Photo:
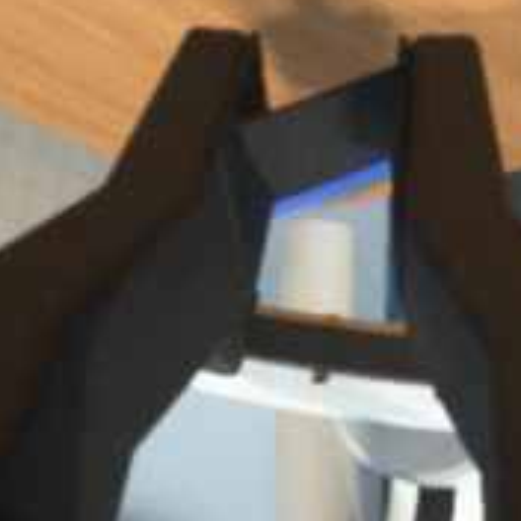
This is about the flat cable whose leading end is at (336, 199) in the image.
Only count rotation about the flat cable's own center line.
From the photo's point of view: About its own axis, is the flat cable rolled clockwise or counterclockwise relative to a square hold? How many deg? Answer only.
Counterclockwise, 26.6°
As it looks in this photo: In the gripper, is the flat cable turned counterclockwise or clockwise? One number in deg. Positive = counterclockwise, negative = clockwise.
26.6
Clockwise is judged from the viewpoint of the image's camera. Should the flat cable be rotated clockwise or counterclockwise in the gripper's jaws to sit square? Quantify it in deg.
Clockwise, 26.6°
